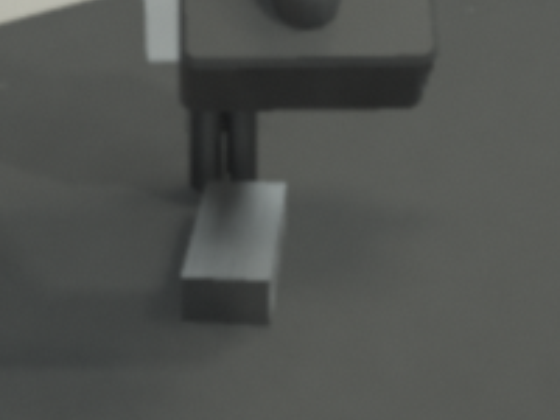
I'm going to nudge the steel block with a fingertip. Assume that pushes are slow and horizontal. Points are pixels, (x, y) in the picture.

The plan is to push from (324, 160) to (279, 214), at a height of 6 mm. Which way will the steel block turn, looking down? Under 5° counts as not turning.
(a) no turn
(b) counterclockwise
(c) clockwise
a
